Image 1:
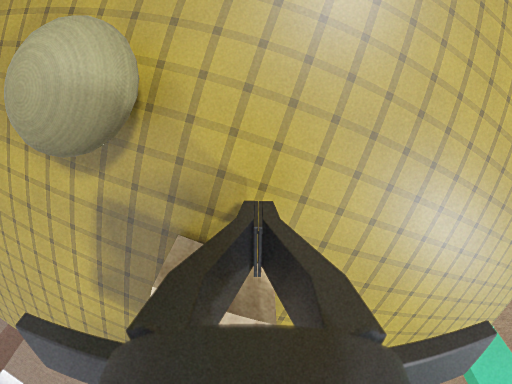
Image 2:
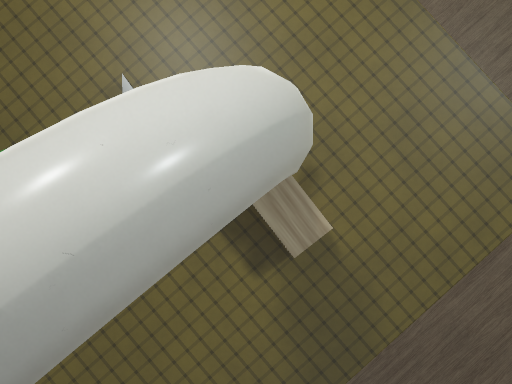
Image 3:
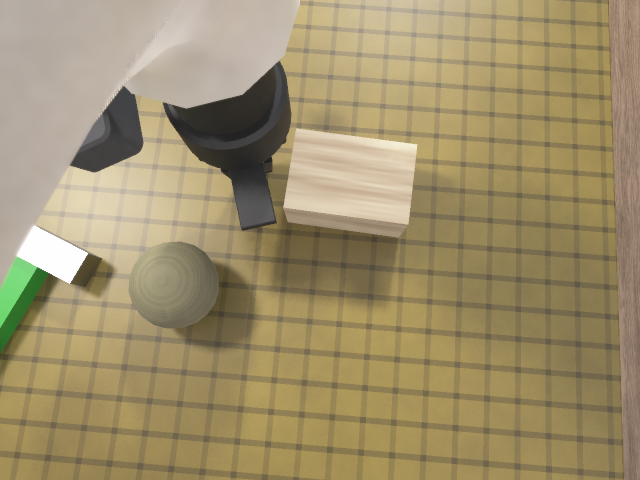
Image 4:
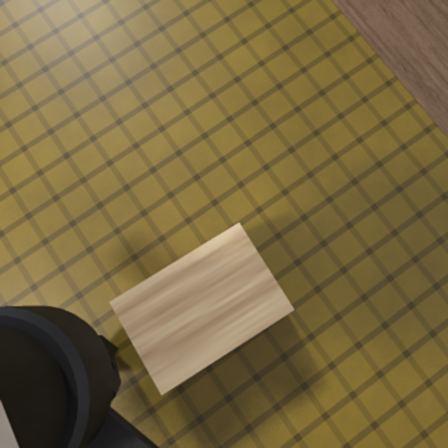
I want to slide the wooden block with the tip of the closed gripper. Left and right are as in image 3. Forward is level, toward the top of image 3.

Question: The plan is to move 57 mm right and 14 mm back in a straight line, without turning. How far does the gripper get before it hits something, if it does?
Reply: About 12 mm
